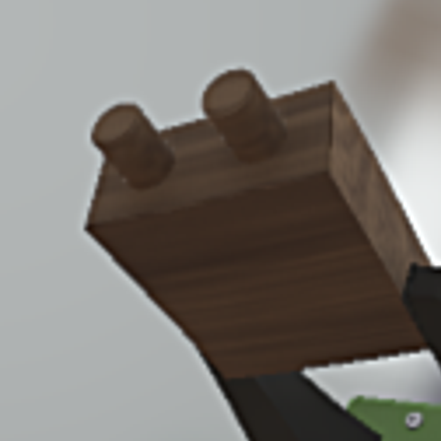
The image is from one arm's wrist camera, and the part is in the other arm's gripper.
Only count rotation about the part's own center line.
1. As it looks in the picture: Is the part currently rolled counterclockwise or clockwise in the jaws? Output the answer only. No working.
counterclockwise
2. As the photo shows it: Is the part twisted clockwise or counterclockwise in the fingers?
counterclockwise
